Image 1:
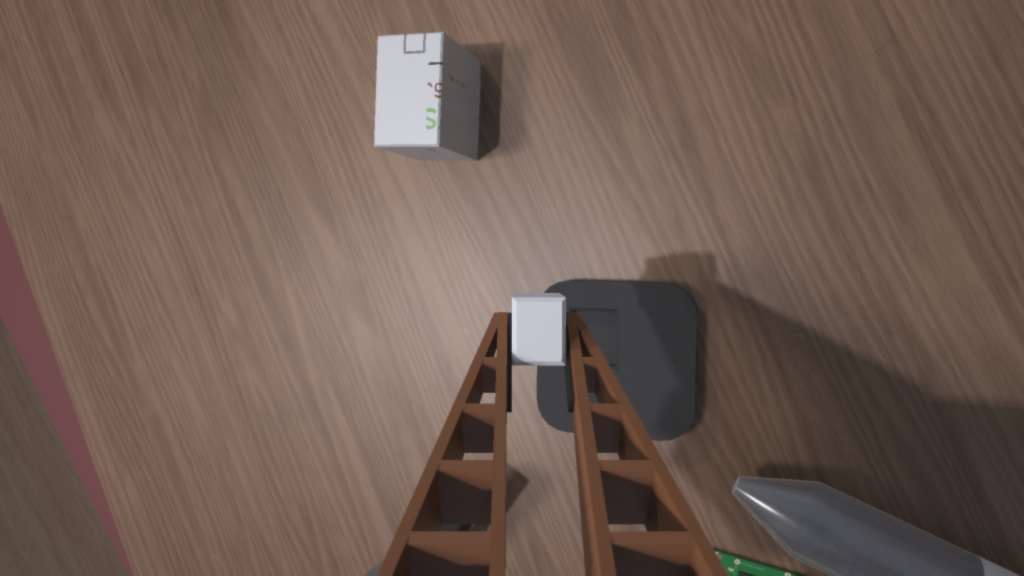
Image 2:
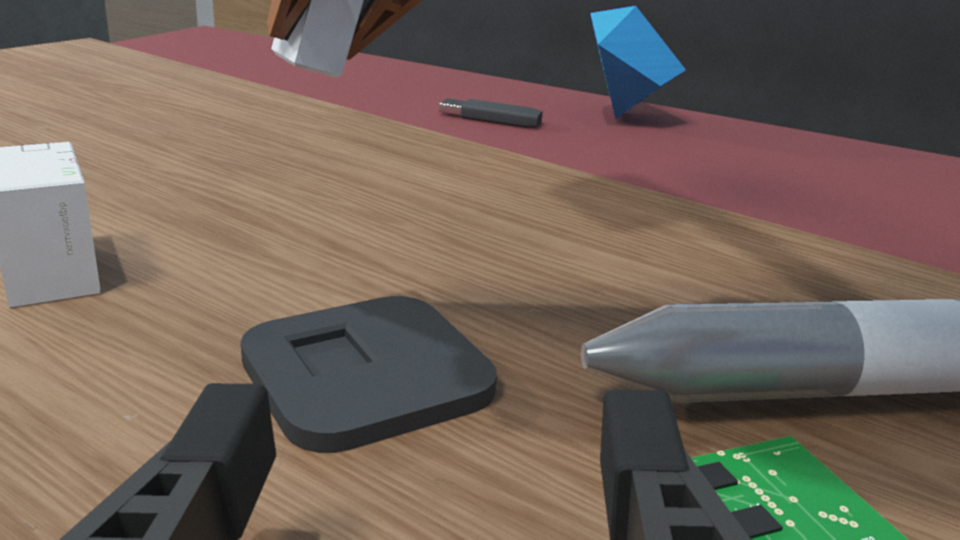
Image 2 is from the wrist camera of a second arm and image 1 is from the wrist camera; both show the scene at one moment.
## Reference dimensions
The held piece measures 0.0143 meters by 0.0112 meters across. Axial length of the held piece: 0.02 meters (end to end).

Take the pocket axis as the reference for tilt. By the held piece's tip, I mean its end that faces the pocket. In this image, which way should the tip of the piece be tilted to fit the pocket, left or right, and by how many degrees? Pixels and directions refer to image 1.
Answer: Right, 18 degrees

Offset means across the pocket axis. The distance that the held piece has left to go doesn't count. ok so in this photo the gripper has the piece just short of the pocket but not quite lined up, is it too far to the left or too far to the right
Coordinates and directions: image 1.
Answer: too far to the left

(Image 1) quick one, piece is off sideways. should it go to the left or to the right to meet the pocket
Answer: to the right

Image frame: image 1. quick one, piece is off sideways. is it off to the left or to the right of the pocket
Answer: to the left

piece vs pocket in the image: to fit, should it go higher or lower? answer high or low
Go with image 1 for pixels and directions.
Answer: low
